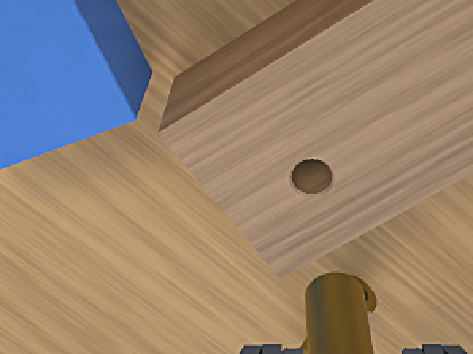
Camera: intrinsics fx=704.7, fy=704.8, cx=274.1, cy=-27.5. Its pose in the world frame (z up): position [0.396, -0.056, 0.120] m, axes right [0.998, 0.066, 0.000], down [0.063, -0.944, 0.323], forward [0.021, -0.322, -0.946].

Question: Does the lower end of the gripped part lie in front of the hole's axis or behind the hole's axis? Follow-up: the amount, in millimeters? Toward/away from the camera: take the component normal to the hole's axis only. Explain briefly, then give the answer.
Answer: Leading end at (334, 295), hole at (312, 178)
Gap along the axis ≈ 38.8 mm
Pushed straight in, it lands at (315, 113)
Its miss has a component of 63.7 px toward the viewer
Scale that way ≈ 5.27 px/mm
Offset = 63.7 / 5.27 = 12.1 mm
So: 12.1 mm in front

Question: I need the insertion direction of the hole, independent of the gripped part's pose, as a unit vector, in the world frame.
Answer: [0.00, 0.00, -1.00]

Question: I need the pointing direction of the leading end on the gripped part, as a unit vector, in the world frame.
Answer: [0.00, 0.03, -1.00]

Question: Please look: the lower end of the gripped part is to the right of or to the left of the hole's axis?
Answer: right

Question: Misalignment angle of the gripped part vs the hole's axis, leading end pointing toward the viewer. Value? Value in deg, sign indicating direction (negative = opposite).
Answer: 2
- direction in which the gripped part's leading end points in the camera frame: [0.00, -0.35, 0.94]
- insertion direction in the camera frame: [0.00, -0.32, 0.95]
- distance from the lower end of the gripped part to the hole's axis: 12.2 mm
